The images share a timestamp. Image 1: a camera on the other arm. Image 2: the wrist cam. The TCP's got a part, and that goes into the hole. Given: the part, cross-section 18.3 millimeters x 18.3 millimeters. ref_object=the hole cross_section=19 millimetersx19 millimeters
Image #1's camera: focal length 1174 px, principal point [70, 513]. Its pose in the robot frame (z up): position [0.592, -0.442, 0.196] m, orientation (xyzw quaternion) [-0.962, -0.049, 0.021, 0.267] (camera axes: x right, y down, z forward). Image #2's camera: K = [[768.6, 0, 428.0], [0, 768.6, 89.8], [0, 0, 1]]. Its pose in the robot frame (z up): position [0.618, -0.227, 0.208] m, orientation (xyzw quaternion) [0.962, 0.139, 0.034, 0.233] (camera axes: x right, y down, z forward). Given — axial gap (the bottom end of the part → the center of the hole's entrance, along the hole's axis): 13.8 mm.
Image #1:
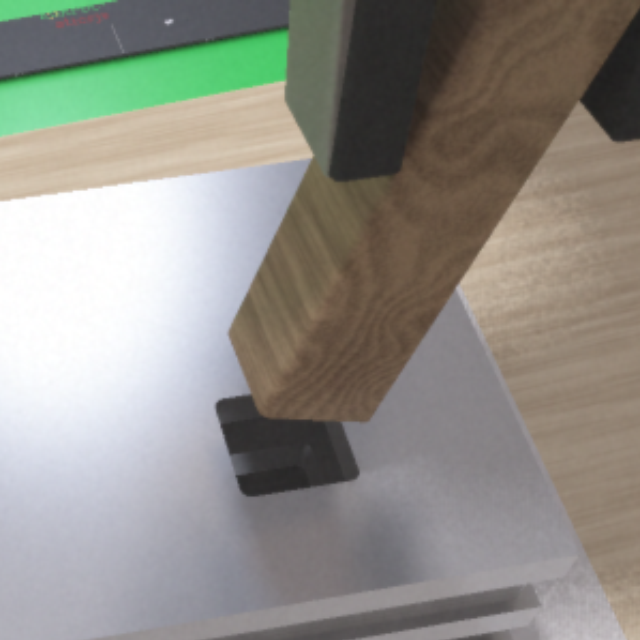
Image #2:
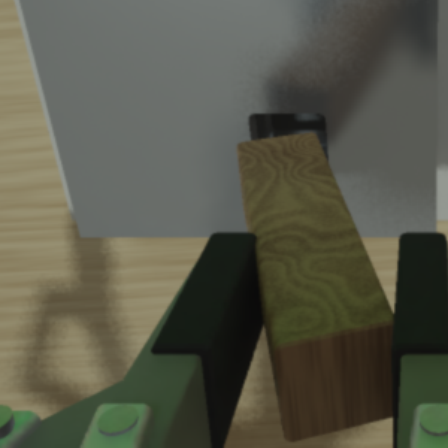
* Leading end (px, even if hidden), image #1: [296, 377]
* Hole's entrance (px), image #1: [285, 438]
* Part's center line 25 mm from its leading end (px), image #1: [372, 242]
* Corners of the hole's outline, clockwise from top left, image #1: [212, 400], [326, 382], [362, 478], [242, 498]
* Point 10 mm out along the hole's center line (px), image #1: [295, 400]
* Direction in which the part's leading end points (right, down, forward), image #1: [-0.26, 0.63, 0.73]
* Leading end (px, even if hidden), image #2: [279, 172]
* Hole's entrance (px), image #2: [289, 146]
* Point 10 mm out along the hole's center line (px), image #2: [282, 168]
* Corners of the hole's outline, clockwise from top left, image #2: [247, 113], [325, 113], [329, 178], [255, 178]
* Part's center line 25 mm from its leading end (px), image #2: [295, 225]
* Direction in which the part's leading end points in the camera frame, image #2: [-0.30, -0.34, 0.89]
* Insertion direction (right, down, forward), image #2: [0.00, -0.46, 0.89]
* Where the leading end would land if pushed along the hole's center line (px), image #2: [289, 141]
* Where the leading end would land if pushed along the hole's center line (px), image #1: [283, 430]
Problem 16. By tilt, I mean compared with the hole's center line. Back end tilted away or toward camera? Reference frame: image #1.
away
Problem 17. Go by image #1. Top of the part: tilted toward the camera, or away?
Away
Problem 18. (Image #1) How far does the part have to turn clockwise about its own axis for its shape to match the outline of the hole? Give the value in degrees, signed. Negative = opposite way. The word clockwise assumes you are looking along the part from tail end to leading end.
0.0
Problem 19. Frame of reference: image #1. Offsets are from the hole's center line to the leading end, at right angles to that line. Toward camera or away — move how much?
1 mm toward the camera.
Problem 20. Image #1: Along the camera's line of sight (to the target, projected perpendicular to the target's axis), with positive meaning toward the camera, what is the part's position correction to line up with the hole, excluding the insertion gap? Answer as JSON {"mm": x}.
{"mm": 1}
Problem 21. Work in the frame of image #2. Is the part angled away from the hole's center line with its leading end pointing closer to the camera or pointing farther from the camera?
Farther
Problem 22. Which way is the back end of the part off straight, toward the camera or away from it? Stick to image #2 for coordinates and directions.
Toward the camera, by 11.9°.
